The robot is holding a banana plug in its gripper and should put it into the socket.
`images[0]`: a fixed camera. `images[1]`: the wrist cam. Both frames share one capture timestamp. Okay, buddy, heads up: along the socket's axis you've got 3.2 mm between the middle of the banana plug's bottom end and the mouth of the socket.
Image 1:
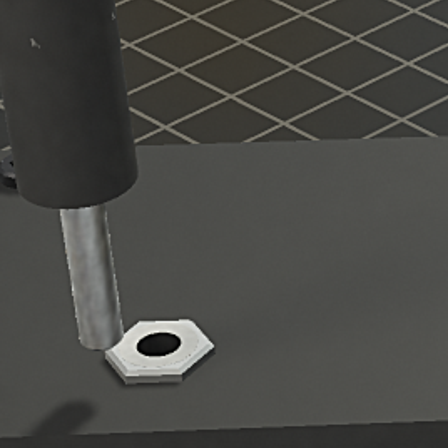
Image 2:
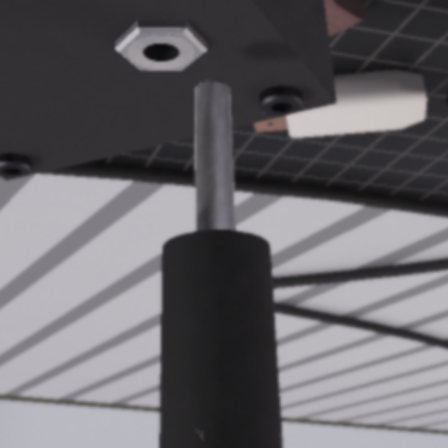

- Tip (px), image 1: (102, 342)
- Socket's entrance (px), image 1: (158, 344)
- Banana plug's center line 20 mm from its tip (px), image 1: (74, 159)
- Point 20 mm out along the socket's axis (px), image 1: (133, 165)
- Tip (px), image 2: (212, 85)
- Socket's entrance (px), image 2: (161, 52)
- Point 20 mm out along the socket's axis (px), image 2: (158, 229)
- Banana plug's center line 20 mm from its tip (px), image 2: (216, 268)
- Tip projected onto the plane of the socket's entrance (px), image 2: (211, 60)
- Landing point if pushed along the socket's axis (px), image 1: (107, 371)

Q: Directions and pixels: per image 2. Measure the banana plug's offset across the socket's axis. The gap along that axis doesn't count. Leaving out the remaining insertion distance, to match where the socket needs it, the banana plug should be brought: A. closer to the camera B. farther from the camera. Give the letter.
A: A

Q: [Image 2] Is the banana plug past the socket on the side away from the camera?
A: Yes

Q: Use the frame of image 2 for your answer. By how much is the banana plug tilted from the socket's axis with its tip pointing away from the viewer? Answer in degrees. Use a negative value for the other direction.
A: 0

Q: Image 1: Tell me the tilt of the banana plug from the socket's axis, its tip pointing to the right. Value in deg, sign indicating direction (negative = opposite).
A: 0
